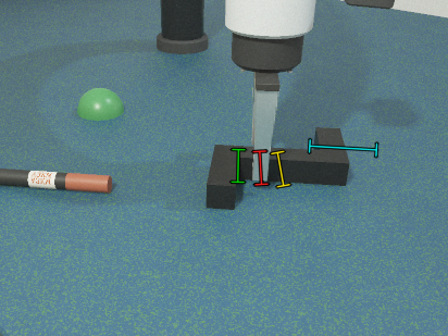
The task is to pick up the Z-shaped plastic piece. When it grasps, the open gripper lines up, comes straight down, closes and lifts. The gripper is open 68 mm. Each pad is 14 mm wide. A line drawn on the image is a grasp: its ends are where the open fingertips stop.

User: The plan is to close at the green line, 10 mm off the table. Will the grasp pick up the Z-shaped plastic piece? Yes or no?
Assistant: No
